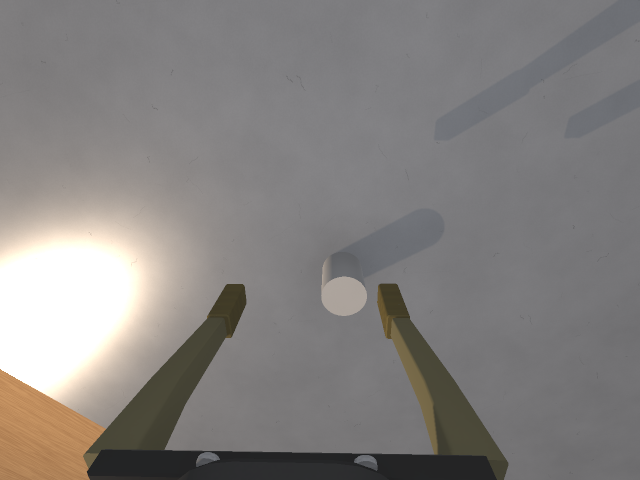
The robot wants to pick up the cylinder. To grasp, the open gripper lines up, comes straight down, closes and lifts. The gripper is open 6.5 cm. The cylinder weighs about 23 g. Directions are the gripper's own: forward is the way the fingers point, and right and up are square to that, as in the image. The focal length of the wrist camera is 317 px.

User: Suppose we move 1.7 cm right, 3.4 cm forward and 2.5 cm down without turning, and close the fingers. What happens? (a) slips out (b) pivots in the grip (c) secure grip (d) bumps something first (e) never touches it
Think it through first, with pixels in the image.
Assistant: Open fingertips: (290, 299) and (394, 299)
Their height above the table: 4.4 cm
Way in: clear.
Between the pads: nothing. They close 0.6 cm short of it.
Answer: e
